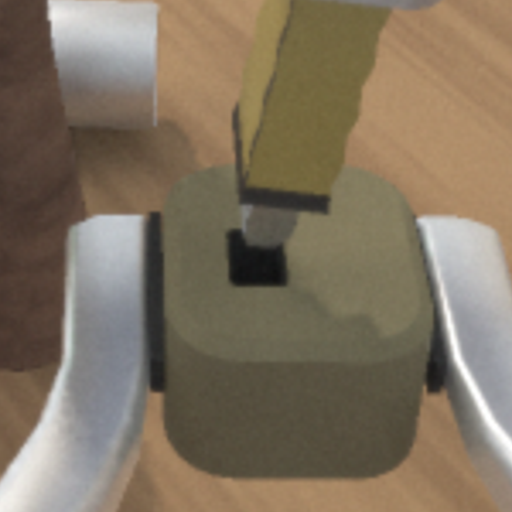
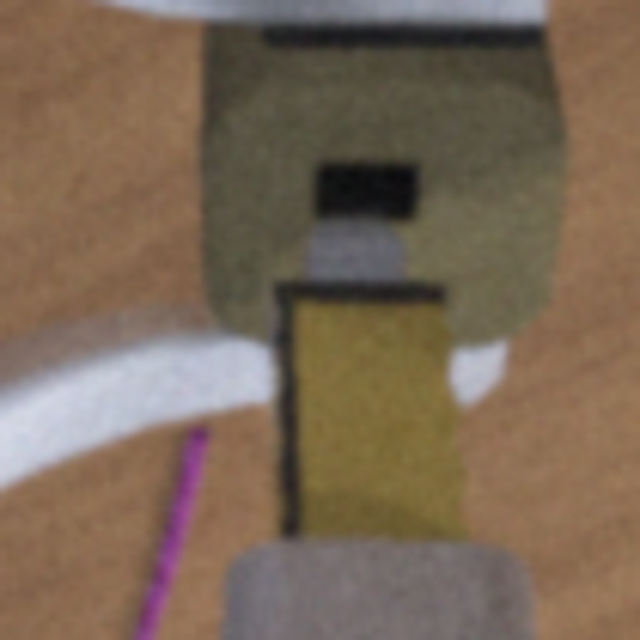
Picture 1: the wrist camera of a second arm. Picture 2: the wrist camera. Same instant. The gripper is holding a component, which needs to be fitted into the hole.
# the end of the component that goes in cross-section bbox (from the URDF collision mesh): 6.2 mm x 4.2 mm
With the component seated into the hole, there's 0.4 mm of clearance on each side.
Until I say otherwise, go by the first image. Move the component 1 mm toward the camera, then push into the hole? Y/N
No. That move goes the wrong way. Swing the component's tail end 9° left, pivoting on its tip. Move the component 1 mm away from the camera. Then slide it straight in.
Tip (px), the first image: [258, 231]
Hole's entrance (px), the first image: [256, 257]
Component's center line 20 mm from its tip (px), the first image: [311, 46]
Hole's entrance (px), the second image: [366, 192]
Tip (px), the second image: [351, 229]
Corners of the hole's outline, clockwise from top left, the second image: [315, 161], [422, 161], [417, 223], [311, 222]
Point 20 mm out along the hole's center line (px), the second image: [387, 389]
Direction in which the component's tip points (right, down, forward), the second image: [0.02, -0.74, 0.67]
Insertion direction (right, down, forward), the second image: [0.01, -0.63, 0.78]
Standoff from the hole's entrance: 4 mm
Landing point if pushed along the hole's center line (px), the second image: [348, 190]
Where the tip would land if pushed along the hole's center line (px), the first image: [256, 267]
